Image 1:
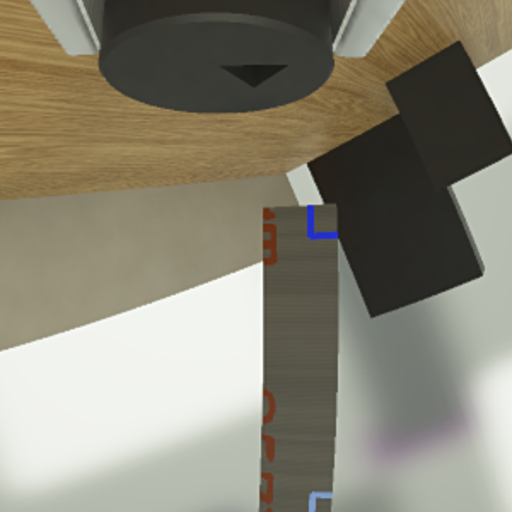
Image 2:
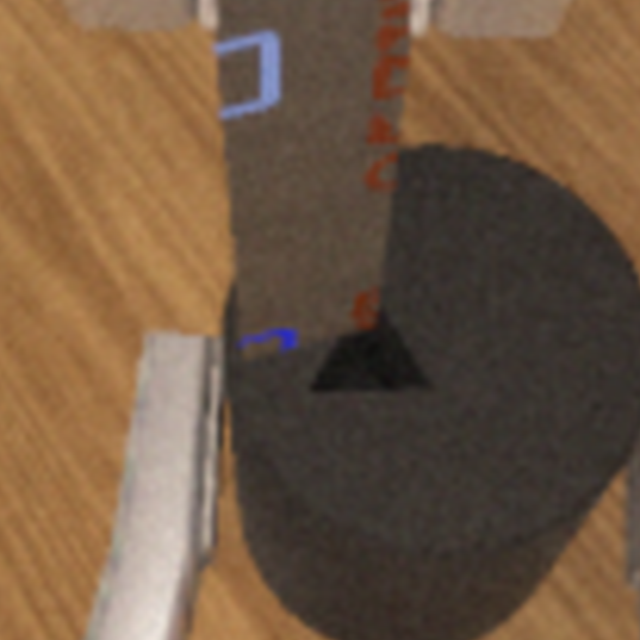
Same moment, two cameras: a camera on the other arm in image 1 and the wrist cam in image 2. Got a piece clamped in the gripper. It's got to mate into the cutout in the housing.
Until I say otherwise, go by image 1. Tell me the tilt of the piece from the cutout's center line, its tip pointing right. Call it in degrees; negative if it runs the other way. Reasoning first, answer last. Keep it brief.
Tip at [302, 208]
50 mm back along its center line: [298, 494]
If it were straight, that would be at [298, 494]
The difference has a component of 0.5 px right
At about 5.87 px/mm, that's 0.5 / 5.87 = 0.1 mm
Its back end leans asin(0.1 / 50) = 0° that way
=> 0

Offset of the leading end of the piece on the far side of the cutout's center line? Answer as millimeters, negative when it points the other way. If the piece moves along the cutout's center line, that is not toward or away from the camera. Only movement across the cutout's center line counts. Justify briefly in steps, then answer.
Image 1: tip at [302, 208], cutout at [254, 73]
Image 2: tip at [298, 307], cutout at [370, 355]
Let g be the gap along the axis, d the offset away from image 1's camera, and s the offset to the right in image 1
s ≈ 7.9 mm
In image 1 it looks 22.4 mm out along the axis: 0.92 g + 0.4 d - 0.02 s = 22.4
In image 2 it looks 3.3 mm out along the axis: 0.32 g + 0.92 d - 0.21 s = 3.3
Solving: g = 26.1 mm, d = -3.7 mm
=> -3.7

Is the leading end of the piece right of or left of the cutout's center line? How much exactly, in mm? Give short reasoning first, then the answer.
Tip at [302, 208], cutout at [254, 73]
Gap along the axis ≈ 26.3 mm
Pushed straight in, it lands at [296, 63]
Its miss has a component of 42.4 px right
Scale that way ≈ 5.38 px/mm
Offset = 42.4 / 5.38 = 7.9 mm
=> 7.9 mm right

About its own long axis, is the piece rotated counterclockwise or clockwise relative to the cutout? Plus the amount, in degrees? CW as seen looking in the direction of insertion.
15° counterclockwise

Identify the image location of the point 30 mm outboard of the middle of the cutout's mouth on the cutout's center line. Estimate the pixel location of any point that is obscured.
[256, 233]

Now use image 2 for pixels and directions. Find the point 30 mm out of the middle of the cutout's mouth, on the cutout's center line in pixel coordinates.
[385, 245]

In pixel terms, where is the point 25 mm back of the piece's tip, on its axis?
[299, 192]

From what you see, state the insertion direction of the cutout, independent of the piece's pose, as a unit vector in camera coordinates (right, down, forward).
[0.02, 0.27, 0.96]

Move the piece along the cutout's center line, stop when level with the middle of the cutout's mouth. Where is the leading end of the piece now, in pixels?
[296, 395]
